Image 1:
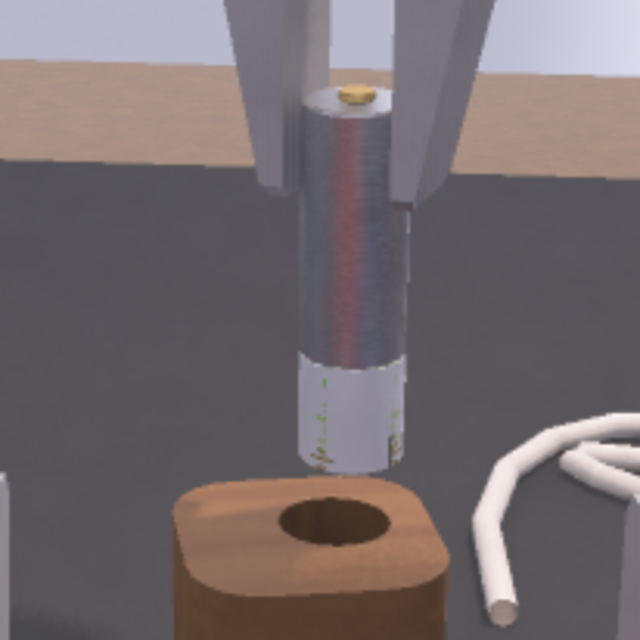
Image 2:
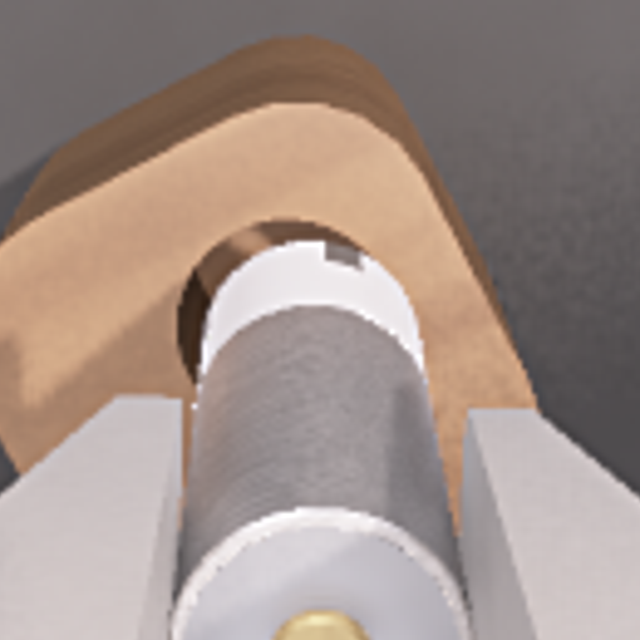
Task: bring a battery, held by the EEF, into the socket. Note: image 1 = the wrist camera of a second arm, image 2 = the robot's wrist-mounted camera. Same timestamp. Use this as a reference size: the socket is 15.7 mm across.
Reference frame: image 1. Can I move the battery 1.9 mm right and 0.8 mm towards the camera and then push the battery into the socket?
No. That move goes the wrong way. Tilt the battery's rear end 2.4° away from the camera, pivoting on its tip. Shift the battery 1.9 mm left and 0.8 mm towards the camera. Then guide it straight in.
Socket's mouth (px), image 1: (334, 521)
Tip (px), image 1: (350, 453)
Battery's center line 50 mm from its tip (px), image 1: (357, 99)
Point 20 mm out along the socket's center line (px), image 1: (338, 387)
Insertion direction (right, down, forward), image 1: [-0.01, 0.94, 0.35]
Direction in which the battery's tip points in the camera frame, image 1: [0.00, 0.92, 0.39]
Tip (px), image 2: (310, 344)
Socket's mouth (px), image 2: (287, 327)
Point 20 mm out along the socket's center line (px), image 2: (286, 404)
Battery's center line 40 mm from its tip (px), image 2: (318, 574)
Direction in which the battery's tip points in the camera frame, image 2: [0.01, -0.25, 0.97]
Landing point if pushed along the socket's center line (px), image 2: (309, 309)
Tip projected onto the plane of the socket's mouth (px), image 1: (348, 519)
